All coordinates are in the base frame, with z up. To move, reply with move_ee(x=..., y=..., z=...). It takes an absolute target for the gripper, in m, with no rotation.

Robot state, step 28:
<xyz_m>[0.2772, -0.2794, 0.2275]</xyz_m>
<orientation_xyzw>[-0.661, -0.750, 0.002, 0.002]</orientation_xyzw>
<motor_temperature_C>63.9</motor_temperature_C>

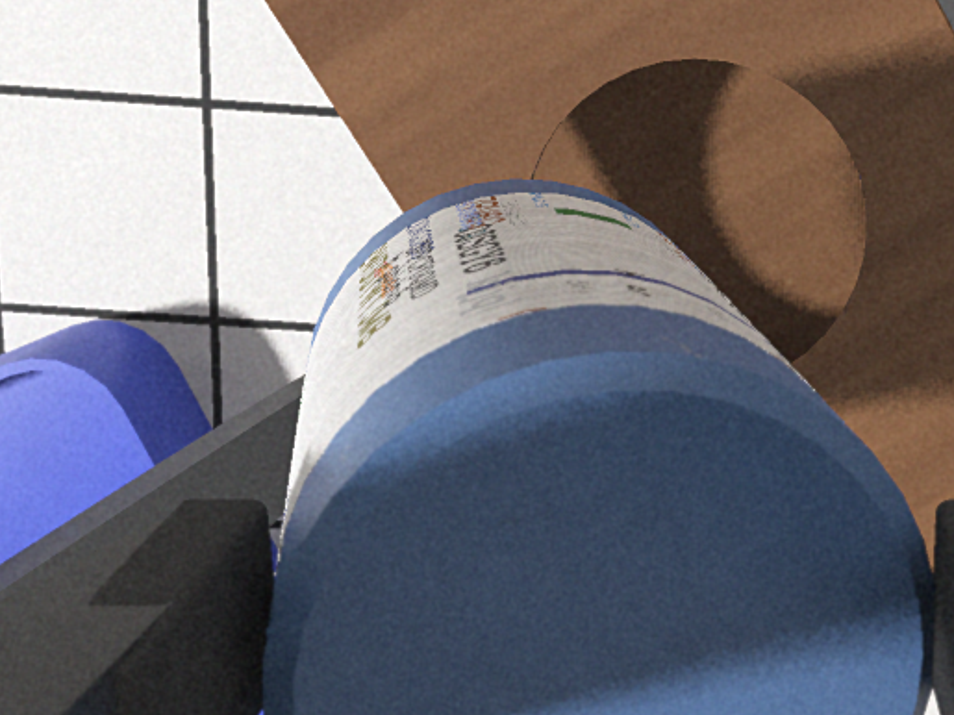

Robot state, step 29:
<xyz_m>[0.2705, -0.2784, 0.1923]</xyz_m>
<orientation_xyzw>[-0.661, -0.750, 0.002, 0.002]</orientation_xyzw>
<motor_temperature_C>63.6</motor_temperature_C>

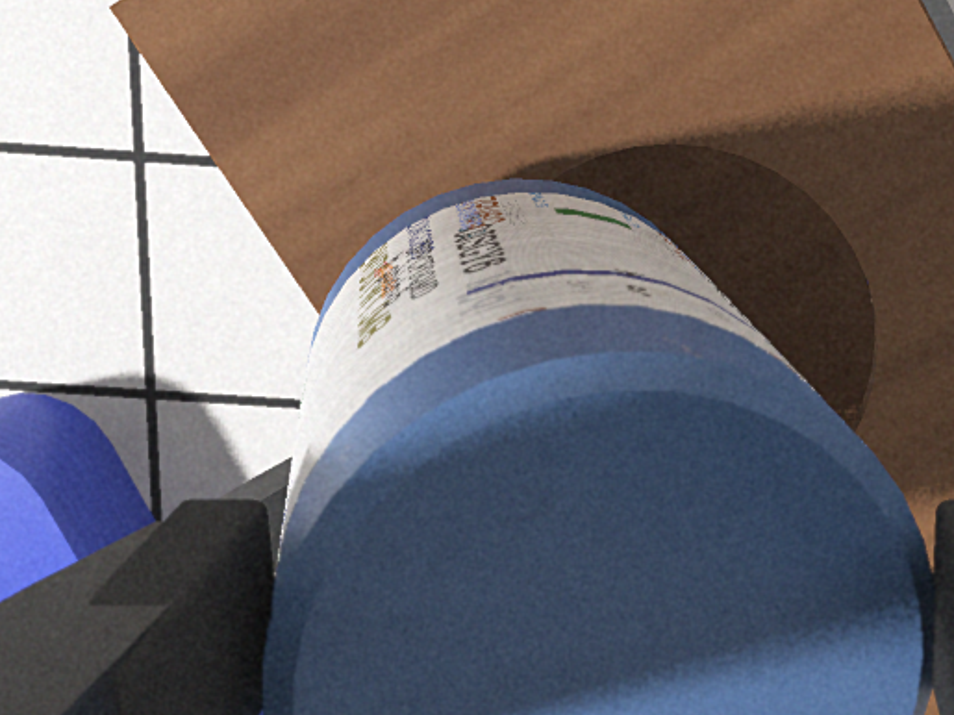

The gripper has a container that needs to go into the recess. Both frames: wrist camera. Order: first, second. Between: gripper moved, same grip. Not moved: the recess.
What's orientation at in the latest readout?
[-0.661, -0.750, 0.002, 0.002]
